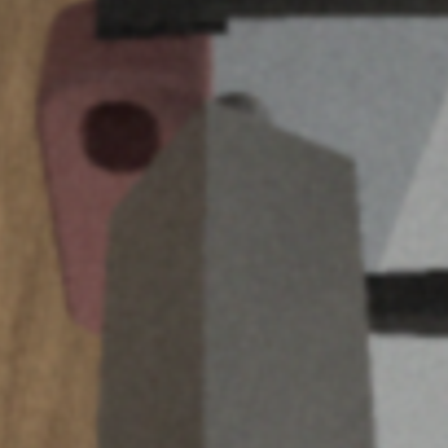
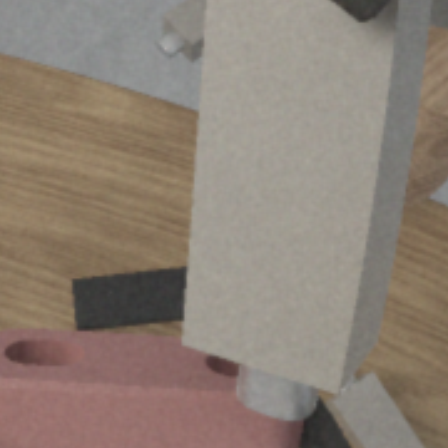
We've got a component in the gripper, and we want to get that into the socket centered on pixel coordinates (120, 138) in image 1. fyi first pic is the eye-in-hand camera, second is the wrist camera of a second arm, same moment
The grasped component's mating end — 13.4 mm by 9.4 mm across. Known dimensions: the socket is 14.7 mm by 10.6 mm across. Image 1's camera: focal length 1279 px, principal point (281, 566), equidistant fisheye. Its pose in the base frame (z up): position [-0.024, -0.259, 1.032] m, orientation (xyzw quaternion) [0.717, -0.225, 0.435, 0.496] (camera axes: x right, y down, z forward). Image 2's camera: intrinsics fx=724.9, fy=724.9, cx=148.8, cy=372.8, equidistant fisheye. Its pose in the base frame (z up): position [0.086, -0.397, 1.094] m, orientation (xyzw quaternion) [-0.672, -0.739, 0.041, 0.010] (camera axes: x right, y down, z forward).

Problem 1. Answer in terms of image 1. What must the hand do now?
Twist the component 31° counterclockwise, as seen from its rear end. Move the component 14 mm left and 5 mm farther from the camera. Then guide it straight in.
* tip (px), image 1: (228, 124)
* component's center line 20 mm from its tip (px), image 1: (229, 242)
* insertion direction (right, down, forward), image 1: [0.00, -0.91, 0.41]
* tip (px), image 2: (275, 402)
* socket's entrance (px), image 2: (245, 364)
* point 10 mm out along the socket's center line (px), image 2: (251, 313)
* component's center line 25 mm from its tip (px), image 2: (296, 258)
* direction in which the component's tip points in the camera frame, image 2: [-0.05, 0.87, 0.48]
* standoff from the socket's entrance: 1 mm
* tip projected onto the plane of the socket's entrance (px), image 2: (274, 405)
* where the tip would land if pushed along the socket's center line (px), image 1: (229, 121)
